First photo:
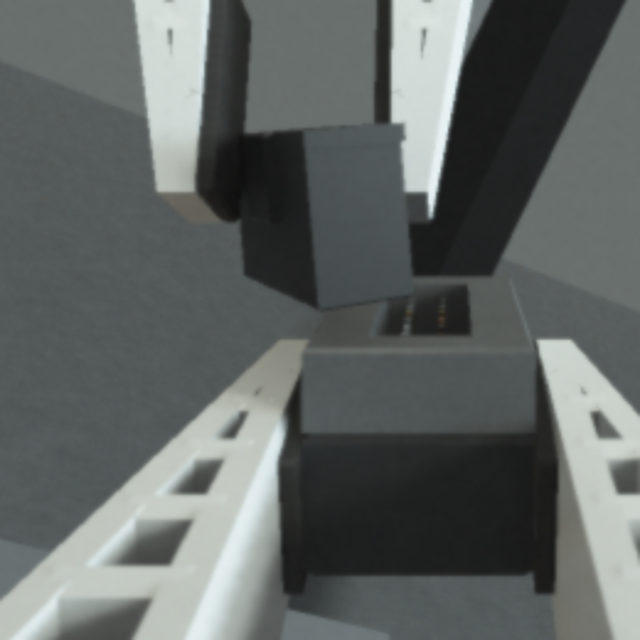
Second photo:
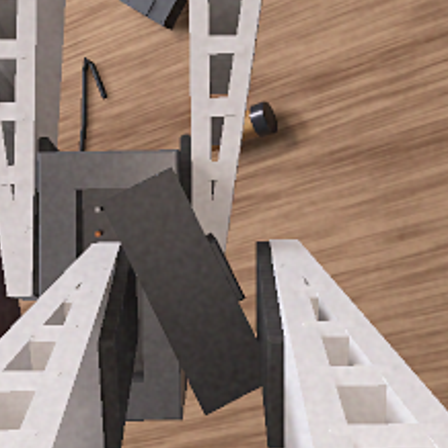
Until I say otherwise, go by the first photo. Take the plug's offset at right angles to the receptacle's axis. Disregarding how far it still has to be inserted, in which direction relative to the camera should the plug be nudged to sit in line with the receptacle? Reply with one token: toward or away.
away

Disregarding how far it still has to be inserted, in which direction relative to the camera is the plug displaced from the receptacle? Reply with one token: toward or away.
toward

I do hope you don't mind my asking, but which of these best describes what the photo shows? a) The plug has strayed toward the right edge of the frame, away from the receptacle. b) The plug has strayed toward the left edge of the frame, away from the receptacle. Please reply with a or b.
b

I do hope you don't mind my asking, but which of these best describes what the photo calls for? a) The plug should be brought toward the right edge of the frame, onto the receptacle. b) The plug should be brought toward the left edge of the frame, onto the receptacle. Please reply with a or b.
a

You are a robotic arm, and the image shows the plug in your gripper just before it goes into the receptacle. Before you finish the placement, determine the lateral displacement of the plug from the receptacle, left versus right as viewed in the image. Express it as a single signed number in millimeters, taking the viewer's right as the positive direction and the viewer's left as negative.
-13 mm

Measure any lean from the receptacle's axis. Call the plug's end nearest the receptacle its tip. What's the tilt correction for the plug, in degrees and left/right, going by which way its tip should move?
5° left

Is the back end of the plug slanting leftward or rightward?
It slants leftward.
